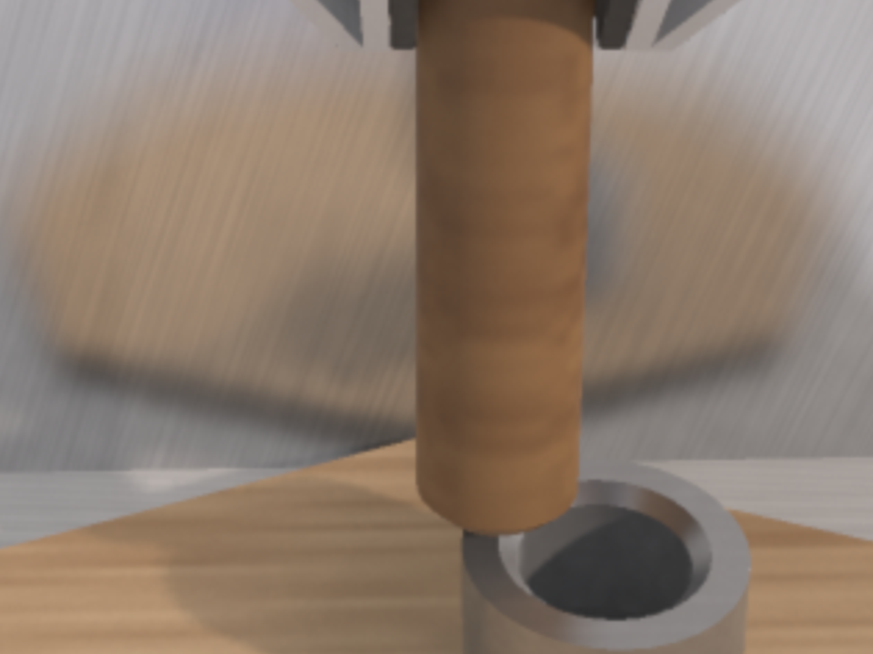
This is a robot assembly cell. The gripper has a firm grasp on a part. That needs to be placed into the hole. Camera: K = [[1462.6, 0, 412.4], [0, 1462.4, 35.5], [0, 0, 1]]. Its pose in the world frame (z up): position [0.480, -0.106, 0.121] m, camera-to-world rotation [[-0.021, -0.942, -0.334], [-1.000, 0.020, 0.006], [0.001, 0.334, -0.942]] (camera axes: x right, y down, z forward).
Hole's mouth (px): [604, 545]
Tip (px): [496, 498]
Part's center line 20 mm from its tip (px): [500, 254]
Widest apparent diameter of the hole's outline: 177 px
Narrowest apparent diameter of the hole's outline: 115 px
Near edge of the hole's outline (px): [607, 606]
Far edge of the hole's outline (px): [602, 490]
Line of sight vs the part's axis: 56.5°
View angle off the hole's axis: 51.4°
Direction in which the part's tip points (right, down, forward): [0.00, 0.96, 0.27]
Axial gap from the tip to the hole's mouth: 1.2 mm
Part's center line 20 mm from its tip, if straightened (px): [496, 262]
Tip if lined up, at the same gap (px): [604, 531]
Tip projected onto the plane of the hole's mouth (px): [496, 512]

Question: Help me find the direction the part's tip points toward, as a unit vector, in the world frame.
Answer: [-1.00, 0.02, 0.06]

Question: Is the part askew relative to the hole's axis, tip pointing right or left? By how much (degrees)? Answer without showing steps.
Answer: 0.8° left

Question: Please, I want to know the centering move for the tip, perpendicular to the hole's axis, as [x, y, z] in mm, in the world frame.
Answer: [0.0, -7.7, 4.0]

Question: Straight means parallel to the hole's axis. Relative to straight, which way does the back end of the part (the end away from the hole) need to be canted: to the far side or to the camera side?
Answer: Camera side

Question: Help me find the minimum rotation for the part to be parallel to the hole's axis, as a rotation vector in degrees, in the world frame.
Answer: [0, -4, 1]

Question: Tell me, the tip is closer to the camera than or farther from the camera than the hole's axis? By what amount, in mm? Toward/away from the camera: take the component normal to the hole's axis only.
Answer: 3.2 mm farther

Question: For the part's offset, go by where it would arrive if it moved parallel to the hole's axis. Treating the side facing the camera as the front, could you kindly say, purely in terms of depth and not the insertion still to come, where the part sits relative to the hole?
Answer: Behind it
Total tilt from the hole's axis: 3.8°
